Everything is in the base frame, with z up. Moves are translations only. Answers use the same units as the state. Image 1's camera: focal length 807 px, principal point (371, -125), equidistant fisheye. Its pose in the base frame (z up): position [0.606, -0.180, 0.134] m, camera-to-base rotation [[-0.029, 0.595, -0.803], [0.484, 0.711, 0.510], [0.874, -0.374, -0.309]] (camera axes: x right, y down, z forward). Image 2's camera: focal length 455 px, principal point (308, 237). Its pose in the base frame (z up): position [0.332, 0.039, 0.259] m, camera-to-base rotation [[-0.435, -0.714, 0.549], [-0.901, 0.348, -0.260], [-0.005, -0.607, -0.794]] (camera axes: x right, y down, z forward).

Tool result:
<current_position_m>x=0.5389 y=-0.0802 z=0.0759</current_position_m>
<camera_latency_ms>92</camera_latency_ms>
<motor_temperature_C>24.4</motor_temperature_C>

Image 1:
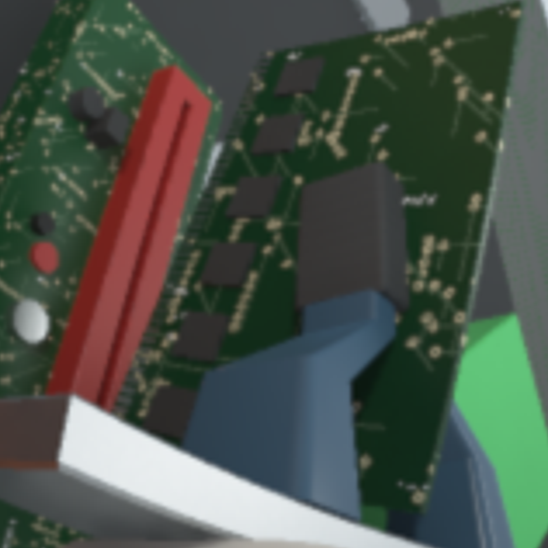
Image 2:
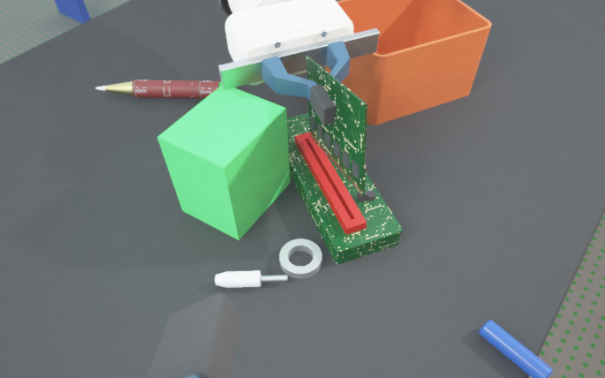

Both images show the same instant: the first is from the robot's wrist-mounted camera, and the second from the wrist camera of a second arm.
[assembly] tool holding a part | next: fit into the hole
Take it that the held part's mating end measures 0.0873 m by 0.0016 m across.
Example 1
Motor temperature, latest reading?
24.4 C

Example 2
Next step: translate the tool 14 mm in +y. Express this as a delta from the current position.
x=0.0000 y=0.0140 z=0.0000

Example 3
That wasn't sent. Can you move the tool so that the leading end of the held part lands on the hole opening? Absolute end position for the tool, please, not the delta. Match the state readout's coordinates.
x=0.5430 y=-0.0772 z=0.0618
